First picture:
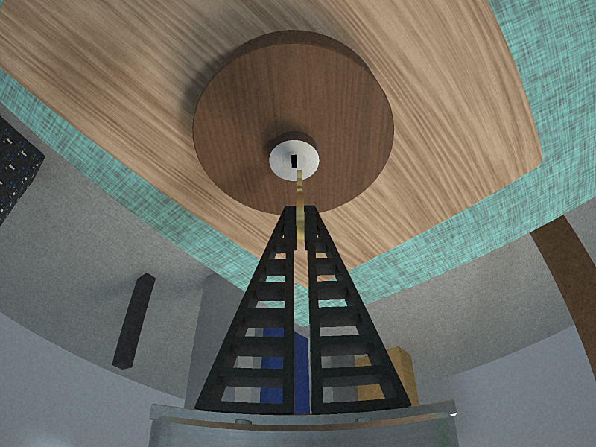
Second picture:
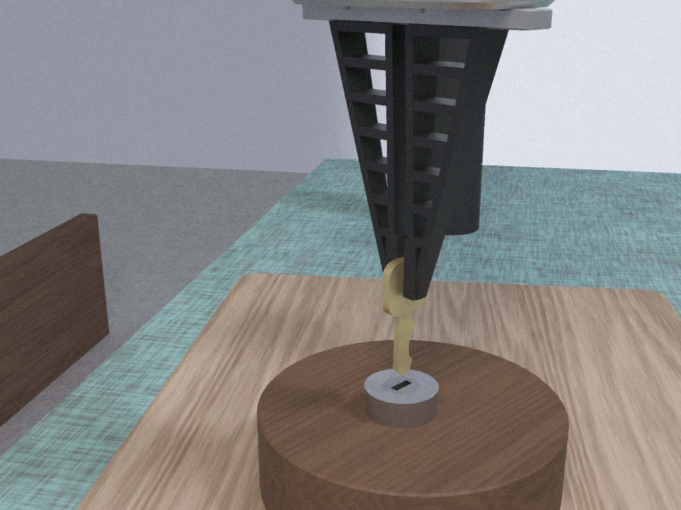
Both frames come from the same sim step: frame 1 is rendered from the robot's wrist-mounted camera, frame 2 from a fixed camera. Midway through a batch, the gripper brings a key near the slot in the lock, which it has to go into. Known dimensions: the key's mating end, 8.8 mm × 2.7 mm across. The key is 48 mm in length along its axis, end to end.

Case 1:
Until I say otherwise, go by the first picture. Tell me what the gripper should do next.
Move the key 3.1 mm to the left and 2.4 mm nearer to the camera. Then push it straight in.
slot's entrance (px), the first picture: [294, 161]
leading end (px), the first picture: [299, 171]
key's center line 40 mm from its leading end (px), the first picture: [300, 219]
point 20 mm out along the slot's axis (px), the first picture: [294, 181]
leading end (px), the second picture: [403, 373]
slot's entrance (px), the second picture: [401, 385]
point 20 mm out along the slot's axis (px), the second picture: [402, 340]
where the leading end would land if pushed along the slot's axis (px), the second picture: [402, 390]
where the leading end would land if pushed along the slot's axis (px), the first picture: [299, 164]
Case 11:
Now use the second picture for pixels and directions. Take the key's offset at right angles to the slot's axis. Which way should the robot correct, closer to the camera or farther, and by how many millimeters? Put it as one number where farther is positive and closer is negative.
+3.9 mm
